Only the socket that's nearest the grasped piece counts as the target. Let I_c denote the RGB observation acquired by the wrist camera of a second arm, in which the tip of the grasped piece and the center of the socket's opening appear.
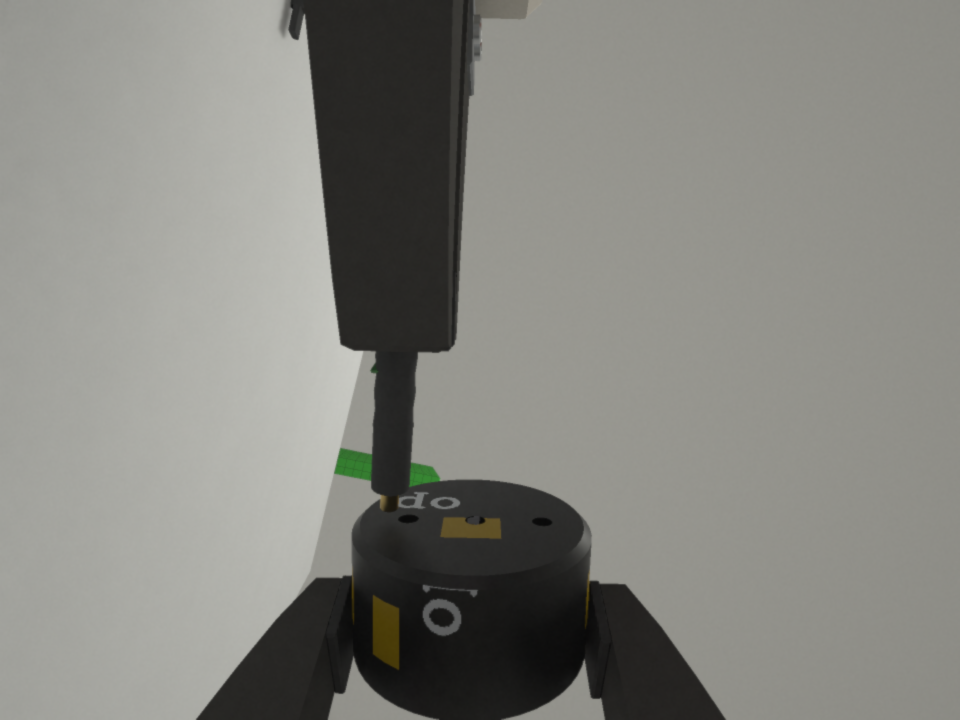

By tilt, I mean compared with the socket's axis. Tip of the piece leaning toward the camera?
No

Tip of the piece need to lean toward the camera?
Yes

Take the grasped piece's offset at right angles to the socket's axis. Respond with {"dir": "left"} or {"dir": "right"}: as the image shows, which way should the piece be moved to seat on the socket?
{"dir": "right"}

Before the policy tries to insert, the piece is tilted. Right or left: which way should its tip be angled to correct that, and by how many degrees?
Right, 3 degrees

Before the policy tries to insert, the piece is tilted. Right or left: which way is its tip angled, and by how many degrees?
Left, 3 degrees
